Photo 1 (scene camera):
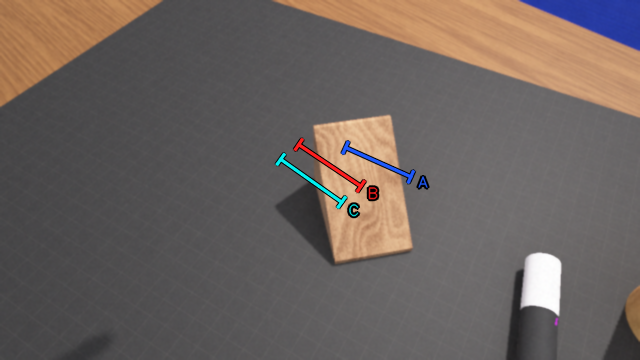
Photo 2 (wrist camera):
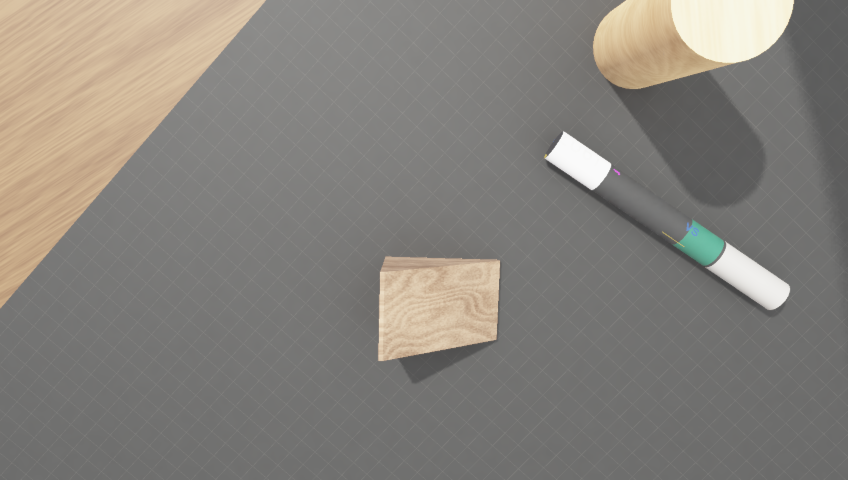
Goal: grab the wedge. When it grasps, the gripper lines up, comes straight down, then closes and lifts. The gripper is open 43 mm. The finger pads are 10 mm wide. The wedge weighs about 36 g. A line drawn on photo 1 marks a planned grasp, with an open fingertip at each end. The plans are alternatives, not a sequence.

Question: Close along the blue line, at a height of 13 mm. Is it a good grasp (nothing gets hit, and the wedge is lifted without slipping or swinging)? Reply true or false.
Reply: false

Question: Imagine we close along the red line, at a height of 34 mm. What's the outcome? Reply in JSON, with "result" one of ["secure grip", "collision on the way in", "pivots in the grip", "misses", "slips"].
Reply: {"result": "slips"}

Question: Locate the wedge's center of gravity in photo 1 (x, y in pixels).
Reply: (358, 184)
